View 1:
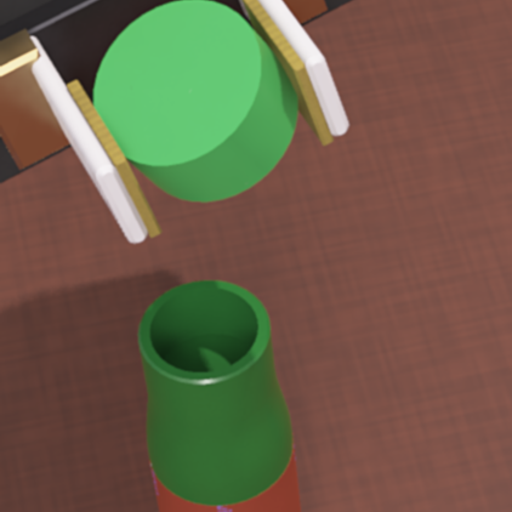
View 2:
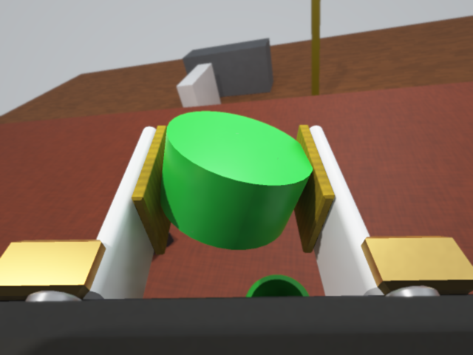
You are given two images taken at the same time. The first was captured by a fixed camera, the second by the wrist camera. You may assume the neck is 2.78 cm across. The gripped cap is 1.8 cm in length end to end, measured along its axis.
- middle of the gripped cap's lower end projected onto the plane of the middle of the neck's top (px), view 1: (241, 316)
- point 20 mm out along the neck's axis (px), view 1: (195, 269)
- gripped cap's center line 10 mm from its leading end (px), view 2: (234, 168)
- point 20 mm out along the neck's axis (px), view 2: (272, 279)
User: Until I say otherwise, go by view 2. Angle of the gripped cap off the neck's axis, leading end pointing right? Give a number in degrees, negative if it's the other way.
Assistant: -25
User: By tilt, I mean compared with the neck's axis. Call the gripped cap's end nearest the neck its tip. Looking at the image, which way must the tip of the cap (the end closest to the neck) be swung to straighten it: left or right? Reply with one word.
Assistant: right
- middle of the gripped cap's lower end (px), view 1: (217, 120)
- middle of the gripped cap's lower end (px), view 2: (225, 200)
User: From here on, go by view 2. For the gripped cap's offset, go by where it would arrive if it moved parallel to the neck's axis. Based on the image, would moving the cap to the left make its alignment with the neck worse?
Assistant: Yes
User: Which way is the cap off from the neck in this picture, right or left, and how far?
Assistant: Left, 8 mm
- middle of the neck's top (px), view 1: (204, 329)
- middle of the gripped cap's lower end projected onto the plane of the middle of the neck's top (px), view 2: (256, 305)
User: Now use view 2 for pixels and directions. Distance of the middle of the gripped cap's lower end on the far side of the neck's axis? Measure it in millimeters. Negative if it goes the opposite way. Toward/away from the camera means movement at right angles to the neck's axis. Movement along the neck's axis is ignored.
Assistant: 2
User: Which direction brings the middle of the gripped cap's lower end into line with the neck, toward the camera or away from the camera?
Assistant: toward
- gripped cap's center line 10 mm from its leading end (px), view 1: (194, 98)
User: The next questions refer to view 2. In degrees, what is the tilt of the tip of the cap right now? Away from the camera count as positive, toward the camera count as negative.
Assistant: -2°
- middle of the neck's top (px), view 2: (277, 305)
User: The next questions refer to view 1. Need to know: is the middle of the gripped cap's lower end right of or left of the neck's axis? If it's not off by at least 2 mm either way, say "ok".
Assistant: right
